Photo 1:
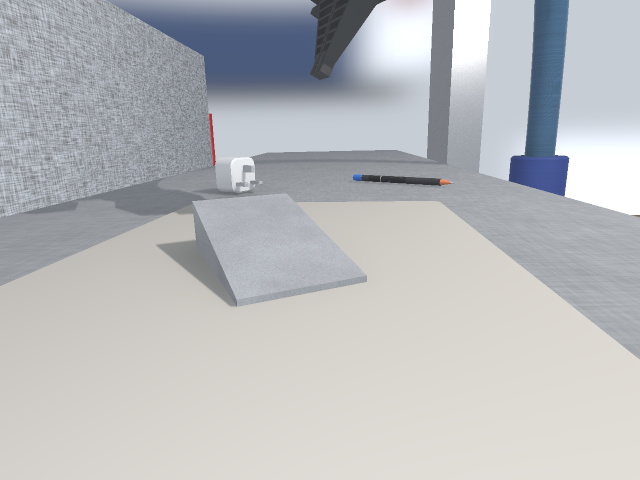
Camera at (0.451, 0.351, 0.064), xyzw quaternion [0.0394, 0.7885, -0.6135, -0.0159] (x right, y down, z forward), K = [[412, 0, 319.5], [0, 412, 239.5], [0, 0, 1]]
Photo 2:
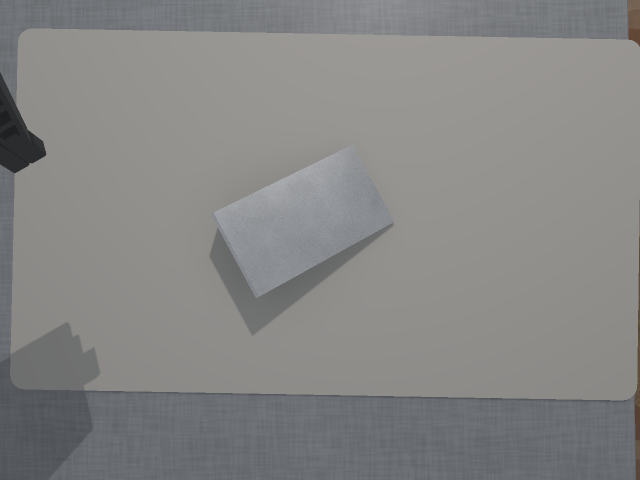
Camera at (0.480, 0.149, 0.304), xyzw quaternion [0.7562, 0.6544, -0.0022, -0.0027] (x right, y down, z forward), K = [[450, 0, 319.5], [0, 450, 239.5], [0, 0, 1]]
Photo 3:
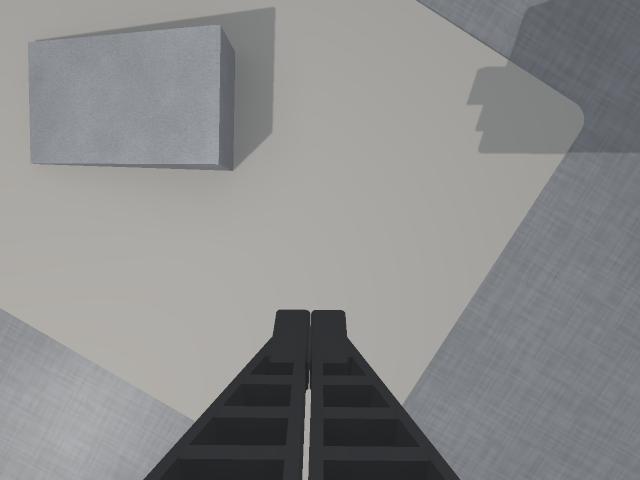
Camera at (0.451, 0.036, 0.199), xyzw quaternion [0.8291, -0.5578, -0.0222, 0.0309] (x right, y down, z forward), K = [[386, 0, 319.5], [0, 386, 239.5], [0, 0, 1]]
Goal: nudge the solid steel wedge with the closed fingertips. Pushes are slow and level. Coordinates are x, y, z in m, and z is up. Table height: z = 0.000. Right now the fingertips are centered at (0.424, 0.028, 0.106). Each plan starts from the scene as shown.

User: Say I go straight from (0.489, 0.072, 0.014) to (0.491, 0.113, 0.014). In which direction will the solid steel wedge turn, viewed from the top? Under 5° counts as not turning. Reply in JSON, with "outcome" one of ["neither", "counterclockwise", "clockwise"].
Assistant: {"outcome": "counterclockwise"}

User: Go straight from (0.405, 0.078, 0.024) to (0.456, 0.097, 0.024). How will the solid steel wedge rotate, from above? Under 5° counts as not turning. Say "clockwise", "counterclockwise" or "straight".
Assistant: counterclockwise

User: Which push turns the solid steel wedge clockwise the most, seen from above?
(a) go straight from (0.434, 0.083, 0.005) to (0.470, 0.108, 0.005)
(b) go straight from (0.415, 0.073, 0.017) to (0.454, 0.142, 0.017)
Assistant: (b)

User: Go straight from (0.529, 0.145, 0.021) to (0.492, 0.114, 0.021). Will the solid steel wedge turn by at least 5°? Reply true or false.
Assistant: true

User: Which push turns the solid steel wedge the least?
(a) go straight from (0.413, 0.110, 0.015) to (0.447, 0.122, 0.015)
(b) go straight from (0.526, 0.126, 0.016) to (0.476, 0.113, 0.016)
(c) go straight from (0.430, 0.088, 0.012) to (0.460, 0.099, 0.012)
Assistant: (a)

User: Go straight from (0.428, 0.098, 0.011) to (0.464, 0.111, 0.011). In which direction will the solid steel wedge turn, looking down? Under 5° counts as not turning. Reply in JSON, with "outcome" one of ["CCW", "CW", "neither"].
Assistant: {"outcome": "CCW"}
